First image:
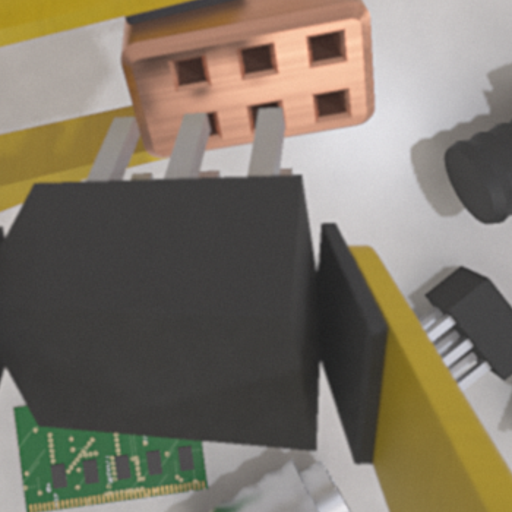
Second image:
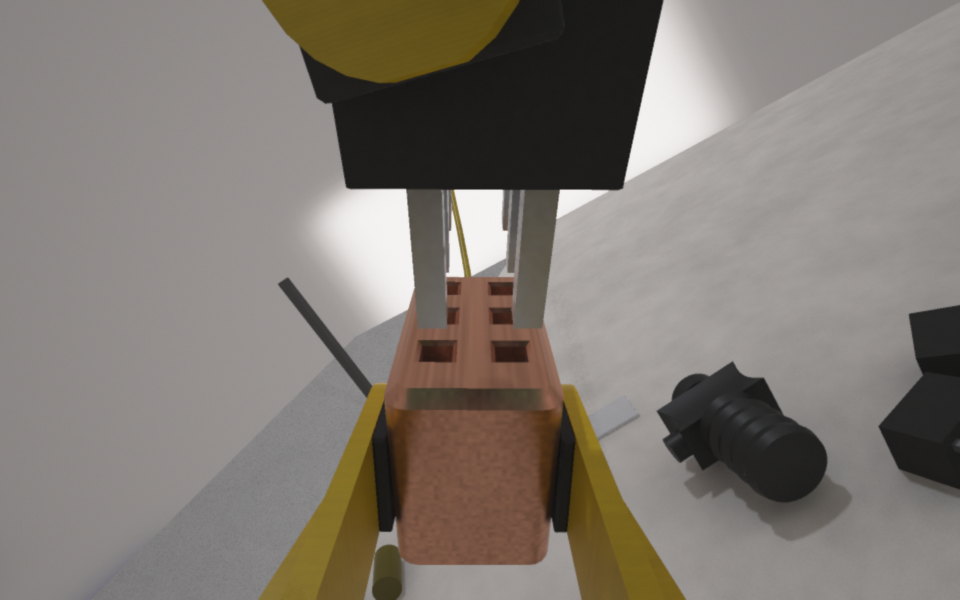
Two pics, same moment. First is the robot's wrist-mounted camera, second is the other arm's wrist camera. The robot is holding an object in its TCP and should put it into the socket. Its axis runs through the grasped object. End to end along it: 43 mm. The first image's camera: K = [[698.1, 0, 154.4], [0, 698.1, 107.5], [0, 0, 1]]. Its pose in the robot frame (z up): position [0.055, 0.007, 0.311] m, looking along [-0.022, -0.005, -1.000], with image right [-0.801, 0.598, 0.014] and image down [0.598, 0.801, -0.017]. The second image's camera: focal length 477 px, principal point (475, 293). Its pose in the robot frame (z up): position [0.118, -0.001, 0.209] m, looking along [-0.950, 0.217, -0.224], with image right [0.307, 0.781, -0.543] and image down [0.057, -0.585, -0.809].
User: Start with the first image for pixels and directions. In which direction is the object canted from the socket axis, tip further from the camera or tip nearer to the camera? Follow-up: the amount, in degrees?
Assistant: Nearer, 1°
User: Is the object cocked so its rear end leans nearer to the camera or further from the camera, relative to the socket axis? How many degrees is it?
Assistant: Further, 1°
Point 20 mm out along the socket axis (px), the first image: (277, 158)
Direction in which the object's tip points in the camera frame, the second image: [-0.01, 0.79, 0.61]
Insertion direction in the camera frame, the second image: [-0.01, 0.90, 0.43]
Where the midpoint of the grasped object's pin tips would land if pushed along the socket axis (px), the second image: (477, 348)
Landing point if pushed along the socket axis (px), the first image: (200, 103)
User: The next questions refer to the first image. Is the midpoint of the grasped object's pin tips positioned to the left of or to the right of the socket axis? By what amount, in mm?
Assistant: Left, 11.3 mm
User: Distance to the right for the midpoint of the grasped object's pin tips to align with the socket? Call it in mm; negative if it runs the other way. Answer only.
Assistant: 11.3
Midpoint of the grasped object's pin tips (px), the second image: (478, 266)
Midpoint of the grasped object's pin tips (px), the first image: (204, 151)
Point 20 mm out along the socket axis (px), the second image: (474, 208)
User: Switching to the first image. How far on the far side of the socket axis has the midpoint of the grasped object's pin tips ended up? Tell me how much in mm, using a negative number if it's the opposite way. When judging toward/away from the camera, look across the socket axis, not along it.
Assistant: 0.9
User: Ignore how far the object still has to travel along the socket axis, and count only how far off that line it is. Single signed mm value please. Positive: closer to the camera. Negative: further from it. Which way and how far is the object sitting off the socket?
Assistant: -0.9
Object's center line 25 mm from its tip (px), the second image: (481, 88)
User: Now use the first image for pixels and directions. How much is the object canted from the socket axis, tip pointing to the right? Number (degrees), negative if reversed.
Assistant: 13
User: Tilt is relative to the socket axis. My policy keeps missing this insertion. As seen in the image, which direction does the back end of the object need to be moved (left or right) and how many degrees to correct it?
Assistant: Right, 13 degrees
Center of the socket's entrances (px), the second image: (474, 315)
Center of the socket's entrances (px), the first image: (262, 90)
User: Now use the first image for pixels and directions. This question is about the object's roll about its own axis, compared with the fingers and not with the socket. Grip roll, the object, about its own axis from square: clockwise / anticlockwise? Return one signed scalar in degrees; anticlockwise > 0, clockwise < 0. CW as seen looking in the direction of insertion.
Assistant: 13
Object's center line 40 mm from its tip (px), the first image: (149, 360)
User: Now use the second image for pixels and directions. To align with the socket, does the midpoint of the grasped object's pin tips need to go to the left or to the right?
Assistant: Left
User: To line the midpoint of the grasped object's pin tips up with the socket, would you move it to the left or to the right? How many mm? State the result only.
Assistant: Left, 0.6 mm
